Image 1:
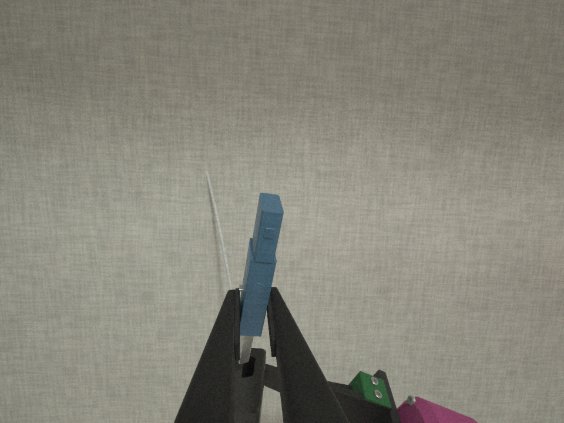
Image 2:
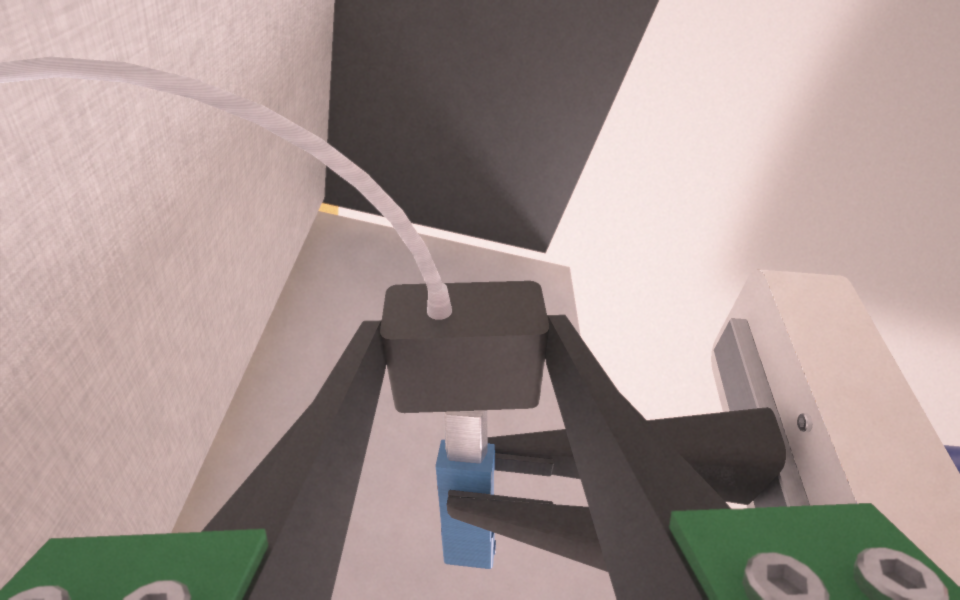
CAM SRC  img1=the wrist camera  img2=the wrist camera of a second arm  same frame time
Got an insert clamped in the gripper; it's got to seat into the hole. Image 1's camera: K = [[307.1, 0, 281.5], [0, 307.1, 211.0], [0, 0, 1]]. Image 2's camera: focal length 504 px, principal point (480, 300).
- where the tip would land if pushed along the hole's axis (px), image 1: (243, 372)
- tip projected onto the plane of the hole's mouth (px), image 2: (462, 379)
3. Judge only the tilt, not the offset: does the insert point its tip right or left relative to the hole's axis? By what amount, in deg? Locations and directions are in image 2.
0 degrees
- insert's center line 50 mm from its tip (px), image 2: (467, 519)
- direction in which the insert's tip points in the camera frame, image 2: [-0.01, -0.81, -0.59]
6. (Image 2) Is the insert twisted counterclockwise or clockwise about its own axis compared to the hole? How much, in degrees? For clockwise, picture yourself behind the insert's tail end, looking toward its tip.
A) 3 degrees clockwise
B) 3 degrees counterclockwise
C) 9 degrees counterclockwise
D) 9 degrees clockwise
C
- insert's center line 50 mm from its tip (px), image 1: (261, 257)
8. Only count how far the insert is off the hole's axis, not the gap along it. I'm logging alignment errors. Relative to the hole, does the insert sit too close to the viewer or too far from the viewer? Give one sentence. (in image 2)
It sits too far from the viewer.
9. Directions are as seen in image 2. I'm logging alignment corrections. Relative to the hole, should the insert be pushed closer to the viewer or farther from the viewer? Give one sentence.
It should be pushed closer to the viewer.
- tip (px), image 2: (463, 409)
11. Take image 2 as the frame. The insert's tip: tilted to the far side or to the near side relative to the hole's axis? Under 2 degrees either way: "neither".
far side
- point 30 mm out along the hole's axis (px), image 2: (450, 455)
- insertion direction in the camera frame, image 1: [-0.07, 0.92, 0.40]
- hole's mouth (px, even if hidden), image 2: (445, 387)
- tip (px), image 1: (243, 353)
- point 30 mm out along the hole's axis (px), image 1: (250, 315)
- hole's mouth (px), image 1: (248, 365)
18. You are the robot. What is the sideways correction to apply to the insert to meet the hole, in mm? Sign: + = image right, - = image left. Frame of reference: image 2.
-4.2 mm
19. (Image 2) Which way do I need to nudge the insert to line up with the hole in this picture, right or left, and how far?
Left, 4.2 mm
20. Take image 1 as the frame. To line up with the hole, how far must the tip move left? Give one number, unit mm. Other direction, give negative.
-2.5
